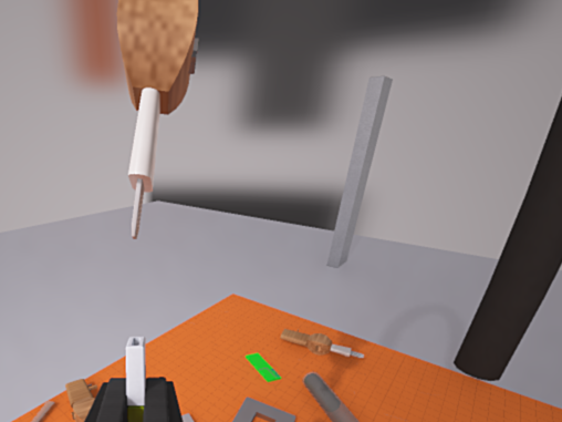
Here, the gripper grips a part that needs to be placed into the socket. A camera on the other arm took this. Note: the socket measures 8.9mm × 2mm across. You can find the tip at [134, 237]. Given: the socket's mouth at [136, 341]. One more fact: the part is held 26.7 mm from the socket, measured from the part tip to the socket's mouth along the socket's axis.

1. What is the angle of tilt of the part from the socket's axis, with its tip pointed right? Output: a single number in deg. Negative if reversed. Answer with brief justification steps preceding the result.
Tip at [134, 237]
50 mm back along its center line: [159, 38]
If it were straight, that would be at [129, 28]
The difference has a component of 30.1 px right
At about 4.08 px/mm, that's 30.1 / 4.08 = 7.4 mm
Its tail end leans asin(7.4 / 50) = 9° that way, so its tip points left
Final answer: -9
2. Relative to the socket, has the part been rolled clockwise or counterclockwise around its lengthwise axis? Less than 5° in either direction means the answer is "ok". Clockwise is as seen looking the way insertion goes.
ok
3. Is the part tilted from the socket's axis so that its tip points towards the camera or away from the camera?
Towards
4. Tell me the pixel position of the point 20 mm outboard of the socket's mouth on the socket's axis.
[134, 264]
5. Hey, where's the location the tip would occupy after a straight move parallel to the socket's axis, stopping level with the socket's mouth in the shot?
[136, 340]
